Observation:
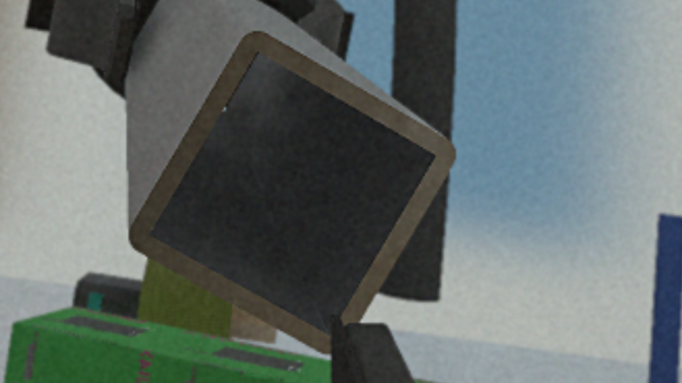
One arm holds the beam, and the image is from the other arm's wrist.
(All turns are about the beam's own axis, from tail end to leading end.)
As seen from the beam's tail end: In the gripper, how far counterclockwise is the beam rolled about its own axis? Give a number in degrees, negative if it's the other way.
19.3
